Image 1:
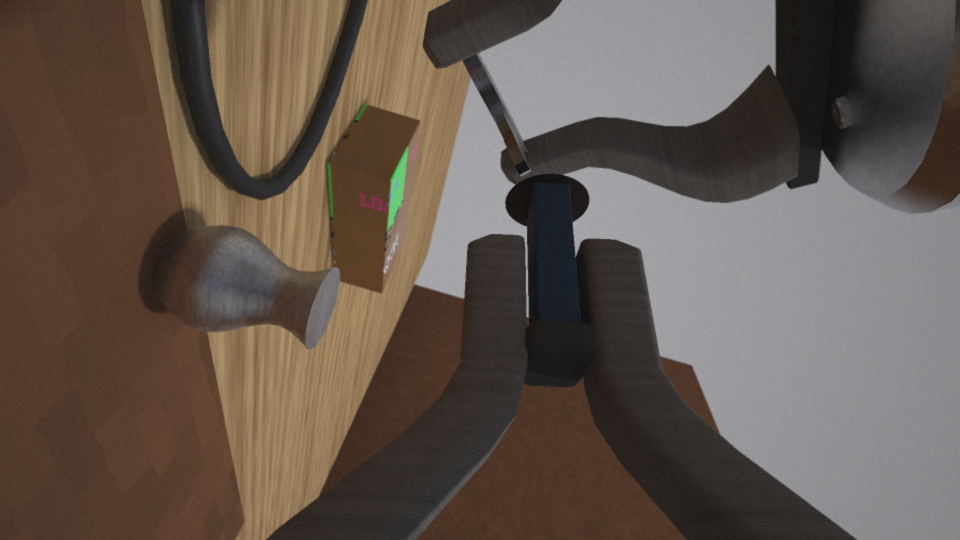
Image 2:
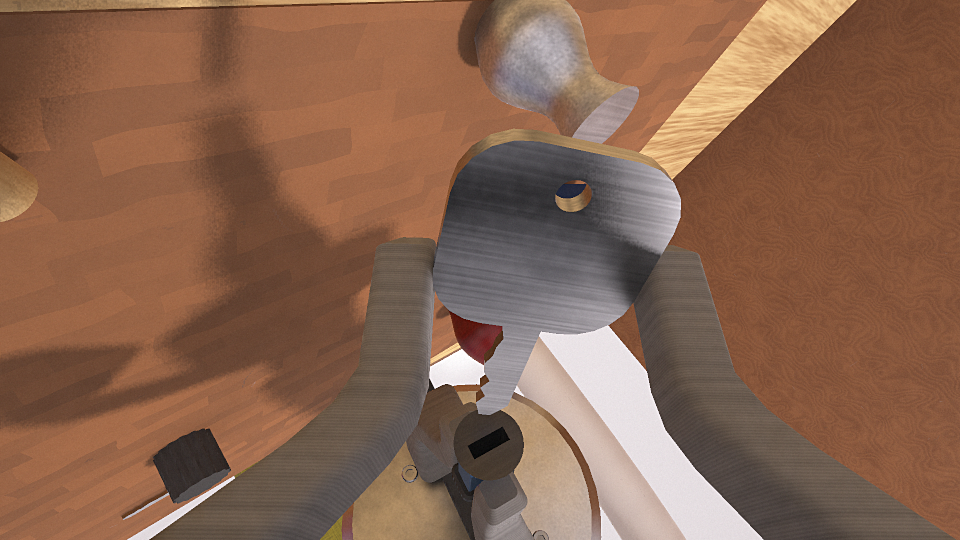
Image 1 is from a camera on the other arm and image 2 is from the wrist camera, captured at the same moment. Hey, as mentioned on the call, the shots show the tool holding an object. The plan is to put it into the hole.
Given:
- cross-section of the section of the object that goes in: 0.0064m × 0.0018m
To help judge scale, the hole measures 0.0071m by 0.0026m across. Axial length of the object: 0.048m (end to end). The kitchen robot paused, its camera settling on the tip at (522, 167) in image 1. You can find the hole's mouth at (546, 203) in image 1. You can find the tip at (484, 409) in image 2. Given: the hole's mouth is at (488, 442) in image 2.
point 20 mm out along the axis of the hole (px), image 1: (542, 114)
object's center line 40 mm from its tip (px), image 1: (486, 82)
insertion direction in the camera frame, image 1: [-0.04, 0.84, -0.54]
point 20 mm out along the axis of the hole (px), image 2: (496, 406)
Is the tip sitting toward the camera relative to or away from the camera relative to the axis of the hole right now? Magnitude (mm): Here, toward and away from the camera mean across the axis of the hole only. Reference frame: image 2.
away, 3.1 mm
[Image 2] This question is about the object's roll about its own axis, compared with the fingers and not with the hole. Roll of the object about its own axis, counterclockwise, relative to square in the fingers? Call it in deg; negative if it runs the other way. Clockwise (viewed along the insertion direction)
1
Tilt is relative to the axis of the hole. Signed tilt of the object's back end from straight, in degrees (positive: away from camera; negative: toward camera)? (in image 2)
+18°
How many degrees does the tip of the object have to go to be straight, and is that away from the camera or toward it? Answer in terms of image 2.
18°, away from the camera
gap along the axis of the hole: 7.7 mm
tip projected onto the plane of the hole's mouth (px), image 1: (522, 205)
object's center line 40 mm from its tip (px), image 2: (563, 208)
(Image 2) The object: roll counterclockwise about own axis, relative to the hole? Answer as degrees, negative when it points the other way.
-29
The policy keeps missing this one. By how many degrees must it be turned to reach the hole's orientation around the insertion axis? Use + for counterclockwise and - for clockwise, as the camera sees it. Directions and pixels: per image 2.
29°
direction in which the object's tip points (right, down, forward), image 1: [0.13, 0.63, -0.76]
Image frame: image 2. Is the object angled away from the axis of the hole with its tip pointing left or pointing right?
left
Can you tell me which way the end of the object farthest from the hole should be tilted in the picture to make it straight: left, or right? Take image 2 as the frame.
Left
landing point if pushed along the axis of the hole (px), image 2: (482, 423)
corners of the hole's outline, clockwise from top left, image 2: (467, 445), (502, 426), (510, 439), (474, 459)
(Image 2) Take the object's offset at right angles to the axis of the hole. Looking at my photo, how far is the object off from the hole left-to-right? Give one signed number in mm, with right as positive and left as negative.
-1.8 mm
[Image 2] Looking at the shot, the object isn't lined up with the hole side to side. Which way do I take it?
Right
